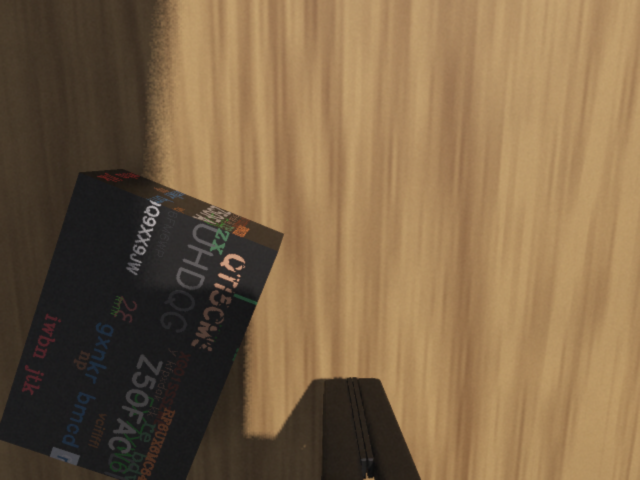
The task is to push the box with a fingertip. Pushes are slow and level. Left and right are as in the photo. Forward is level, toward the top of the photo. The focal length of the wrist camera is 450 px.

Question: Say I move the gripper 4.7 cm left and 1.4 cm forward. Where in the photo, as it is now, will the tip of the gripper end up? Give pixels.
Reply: (174, 336)

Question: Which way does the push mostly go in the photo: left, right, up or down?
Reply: left

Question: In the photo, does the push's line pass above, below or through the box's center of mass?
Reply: Through it

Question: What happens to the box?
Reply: It slides along with almost no turn.

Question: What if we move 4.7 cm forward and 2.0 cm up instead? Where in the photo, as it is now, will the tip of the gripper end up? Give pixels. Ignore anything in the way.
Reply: (363, 226)

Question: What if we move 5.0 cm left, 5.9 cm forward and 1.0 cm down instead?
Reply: (166, 163)

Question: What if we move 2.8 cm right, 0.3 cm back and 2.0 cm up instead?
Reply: (480, 440)

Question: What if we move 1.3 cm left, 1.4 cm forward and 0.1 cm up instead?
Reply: (303, 339)
